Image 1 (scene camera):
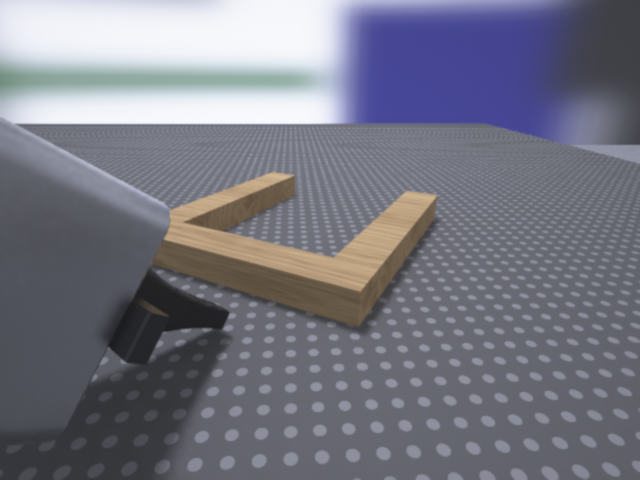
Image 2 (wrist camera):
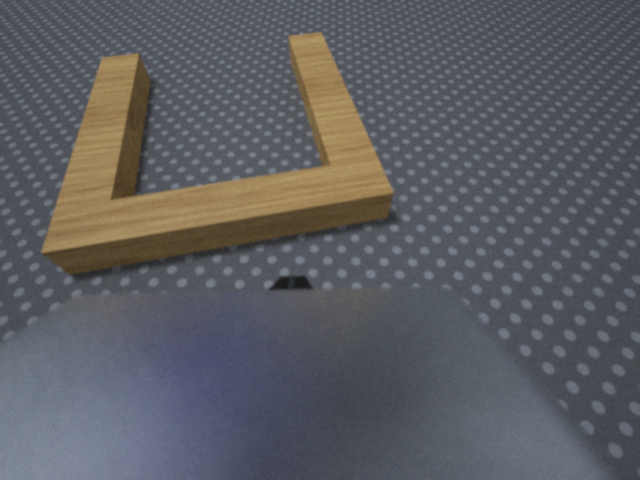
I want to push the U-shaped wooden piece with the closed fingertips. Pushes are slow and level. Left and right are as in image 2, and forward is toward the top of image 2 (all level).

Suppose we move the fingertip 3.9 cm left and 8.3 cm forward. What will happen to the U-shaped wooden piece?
It slides along with almost no turn.

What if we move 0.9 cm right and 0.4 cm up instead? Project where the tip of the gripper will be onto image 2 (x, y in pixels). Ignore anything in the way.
[316, 279]

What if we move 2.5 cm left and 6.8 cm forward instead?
[252, 169]

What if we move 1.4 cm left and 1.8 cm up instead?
[252, 261]

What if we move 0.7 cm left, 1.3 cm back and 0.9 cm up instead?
[271, 304]

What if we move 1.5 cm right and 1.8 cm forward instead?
[329, 247]
